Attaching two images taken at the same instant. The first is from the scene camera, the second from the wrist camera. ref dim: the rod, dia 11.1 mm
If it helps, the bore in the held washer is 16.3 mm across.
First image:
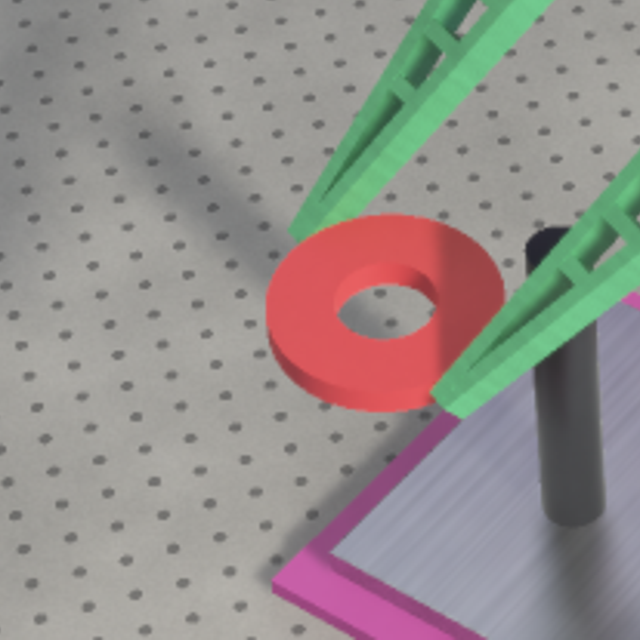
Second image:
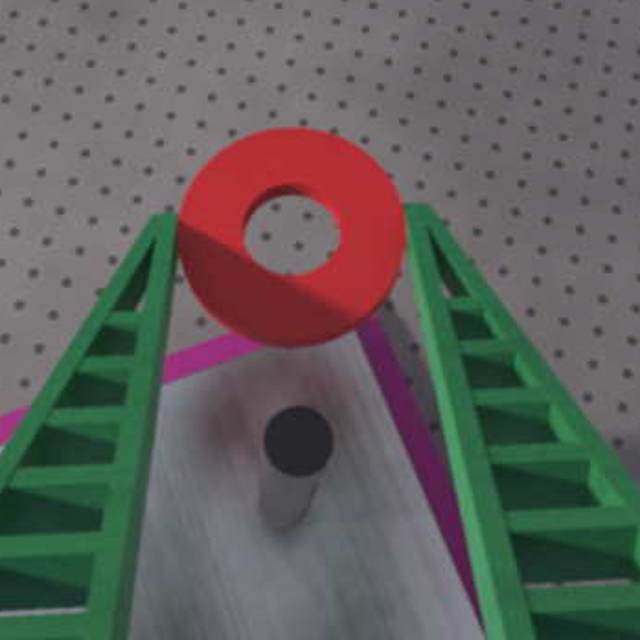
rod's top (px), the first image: (558, 249)
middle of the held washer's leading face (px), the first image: (386, 322)
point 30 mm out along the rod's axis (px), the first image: (550, 111)
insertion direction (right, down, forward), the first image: [0.03, 0.81, 0.59]
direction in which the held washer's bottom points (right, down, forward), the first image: [0.00, 0.78, 0.63]
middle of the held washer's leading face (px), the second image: (292, 239)
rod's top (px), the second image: (298, 440)
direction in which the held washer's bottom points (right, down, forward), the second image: [-0.01, 0.46, 0.89]
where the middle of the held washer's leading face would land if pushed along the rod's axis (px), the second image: (291, 246)
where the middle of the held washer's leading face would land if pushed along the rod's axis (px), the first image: (388, 336)
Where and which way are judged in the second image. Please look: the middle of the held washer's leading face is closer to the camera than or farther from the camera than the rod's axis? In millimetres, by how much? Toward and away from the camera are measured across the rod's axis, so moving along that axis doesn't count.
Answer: 32 mm farther
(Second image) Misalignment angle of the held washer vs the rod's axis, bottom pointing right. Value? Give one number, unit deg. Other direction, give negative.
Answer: 3
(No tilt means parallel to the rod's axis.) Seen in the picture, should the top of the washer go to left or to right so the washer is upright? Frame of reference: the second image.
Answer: right
